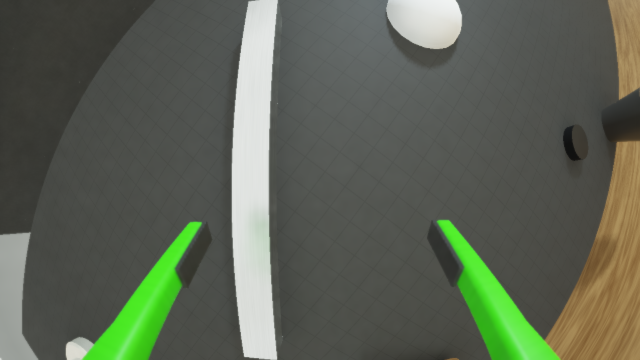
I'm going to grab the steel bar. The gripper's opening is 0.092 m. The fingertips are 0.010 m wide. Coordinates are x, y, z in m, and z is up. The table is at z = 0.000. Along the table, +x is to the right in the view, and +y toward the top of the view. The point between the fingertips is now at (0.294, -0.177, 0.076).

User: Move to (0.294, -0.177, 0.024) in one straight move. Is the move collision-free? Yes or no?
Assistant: No

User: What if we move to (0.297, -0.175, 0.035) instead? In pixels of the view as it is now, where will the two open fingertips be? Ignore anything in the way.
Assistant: (244, 219) and (403, 217)

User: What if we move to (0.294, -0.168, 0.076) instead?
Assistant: (209, 209) and (429, 208)

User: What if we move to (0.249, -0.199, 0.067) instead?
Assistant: (146, 263) and (321, 278)

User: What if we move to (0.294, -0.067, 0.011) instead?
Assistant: (257, 67) and (382, 66)

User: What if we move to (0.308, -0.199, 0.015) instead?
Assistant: (270, 253) and (409, 250)

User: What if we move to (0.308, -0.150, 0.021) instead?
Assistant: (268, 177) and (413, 175)

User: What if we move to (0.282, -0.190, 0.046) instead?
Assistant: (214, 246) and (384, 247)
